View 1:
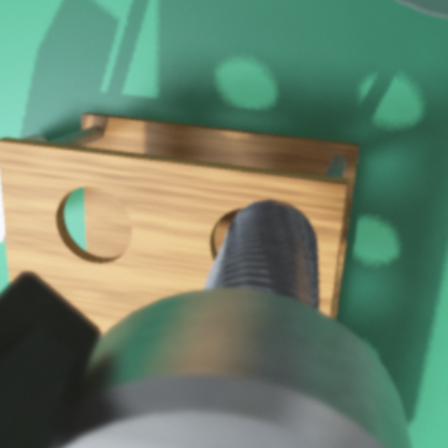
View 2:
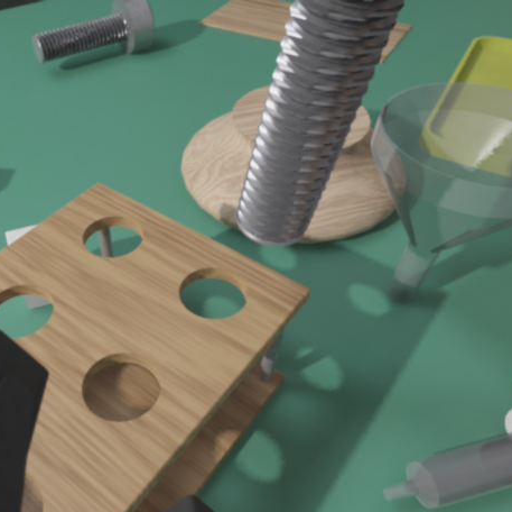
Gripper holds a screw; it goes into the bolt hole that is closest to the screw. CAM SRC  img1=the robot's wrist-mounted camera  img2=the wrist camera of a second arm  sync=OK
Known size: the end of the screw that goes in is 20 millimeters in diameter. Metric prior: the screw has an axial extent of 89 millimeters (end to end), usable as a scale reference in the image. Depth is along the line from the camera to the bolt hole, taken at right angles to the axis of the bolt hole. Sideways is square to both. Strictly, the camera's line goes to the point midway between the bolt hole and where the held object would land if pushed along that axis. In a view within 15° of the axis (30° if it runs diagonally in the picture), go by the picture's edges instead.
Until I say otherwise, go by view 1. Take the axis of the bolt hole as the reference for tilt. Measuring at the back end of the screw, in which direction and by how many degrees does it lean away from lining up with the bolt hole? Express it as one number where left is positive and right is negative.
-6°
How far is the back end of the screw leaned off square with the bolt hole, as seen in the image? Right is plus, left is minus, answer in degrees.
6°
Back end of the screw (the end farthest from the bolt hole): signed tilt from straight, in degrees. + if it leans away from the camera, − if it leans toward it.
-4°
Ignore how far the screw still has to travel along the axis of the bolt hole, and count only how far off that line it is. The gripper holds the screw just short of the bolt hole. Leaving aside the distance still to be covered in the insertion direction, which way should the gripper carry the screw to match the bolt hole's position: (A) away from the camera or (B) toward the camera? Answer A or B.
A
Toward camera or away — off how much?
14.1 mm toward the camera.
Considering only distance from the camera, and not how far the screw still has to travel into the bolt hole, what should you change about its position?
Move it farther from the camera
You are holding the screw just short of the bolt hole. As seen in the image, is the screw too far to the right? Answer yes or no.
Yes
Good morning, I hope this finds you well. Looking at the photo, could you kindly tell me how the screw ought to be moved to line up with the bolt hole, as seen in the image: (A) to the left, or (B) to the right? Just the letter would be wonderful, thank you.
A
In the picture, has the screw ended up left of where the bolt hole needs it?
No
